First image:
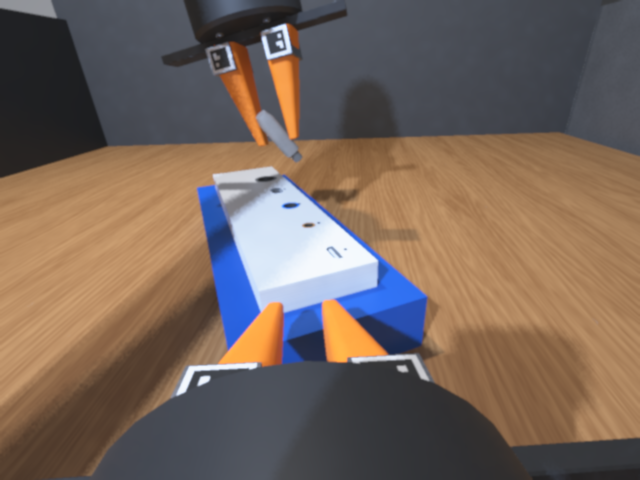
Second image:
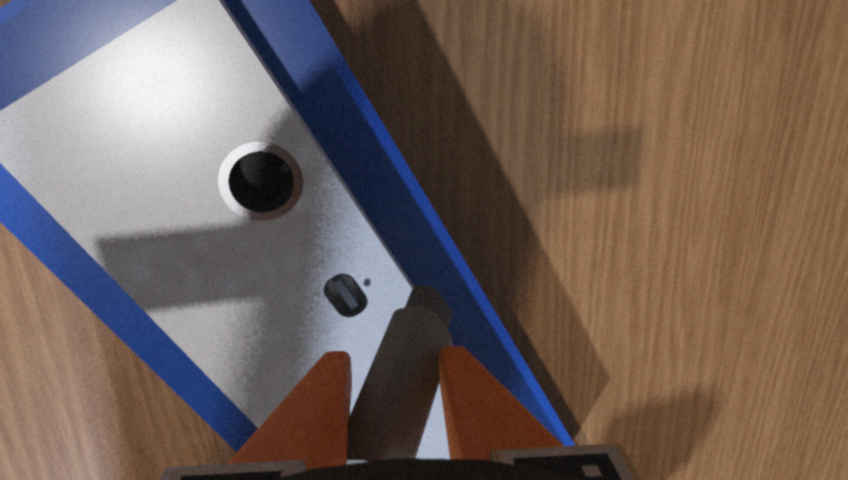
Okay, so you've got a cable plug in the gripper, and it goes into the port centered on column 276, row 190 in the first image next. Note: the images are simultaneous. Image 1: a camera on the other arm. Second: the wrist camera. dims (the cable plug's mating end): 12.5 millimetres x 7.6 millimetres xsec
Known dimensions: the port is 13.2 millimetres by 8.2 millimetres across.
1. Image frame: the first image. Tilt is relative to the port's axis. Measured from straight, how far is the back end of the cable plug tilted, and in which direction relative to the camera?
15°, toward the camera

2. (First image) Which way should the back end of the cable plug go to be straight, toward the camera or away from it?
Away from the camera, by 15°.

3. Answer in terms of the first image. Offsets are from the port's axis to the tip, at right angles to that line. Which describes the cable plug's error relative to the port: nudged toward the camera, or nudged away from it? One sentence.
It's nudged away from the camera.

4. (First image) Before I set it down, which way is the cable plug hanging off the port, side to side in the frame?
Right

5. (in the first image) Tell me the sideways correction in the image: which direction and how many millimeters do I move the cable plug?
Left, 20 mm

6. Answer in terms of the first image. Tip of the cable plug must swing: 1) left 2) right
1

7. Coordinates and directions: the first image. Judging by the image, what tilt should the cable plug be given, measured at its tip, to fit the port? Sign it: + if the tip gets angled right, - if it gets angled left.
-34°

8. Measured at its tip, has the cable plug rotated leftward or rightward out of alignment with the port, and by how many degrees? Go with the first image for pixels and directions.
Rightward, 34°

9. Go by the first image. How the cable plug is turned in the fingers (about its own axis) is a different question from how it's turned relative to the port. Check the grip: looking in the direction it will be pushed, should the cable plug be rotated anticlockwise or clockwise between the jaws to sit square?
It should be rotated clockwise between the jaws.
